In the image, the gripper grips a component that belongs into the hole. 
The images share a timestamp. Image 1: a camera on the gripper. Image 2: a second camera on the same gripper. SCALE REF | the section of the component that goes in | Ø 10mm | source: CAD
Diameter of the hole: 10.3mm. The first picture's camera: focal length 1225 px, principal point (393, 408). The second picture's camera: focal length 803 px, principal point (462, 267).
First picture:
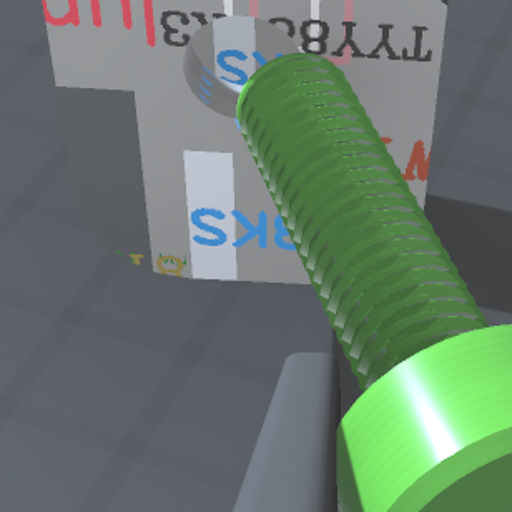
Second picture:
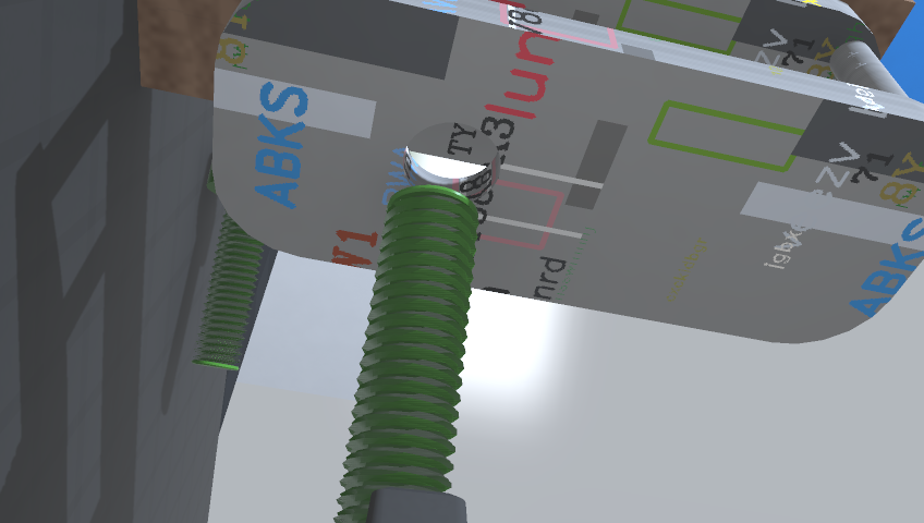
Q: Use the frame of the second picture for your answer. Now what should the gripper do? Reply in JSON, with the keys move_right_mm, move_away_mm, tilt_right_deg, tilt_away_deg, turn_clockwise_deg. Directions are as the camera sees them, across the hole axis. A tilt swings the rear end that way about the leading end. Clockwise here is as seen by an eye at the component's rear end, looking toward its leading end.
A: {"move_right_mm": 1.6, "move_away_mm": -3.9, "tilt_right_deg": 3, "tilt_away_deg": -20, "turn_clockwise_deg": 0}
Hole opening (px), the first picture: (244, 69)
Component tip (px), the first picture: (291, 101)
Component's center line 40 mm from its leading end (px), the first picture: (478, 458)
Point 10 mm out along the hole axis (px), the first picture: (234, 142)
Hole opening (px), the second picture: (451, 165)
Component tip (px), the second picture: (433, 209)
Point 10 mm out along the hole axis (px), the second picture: (448, 224)
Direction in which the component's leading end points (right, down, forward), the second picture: [0.10, -0.88, 0.47]
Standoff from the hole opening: 3 mm
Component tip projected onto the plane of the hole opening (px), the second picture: (434, 194)
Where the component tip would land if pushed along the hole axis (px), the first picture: (292, 82)
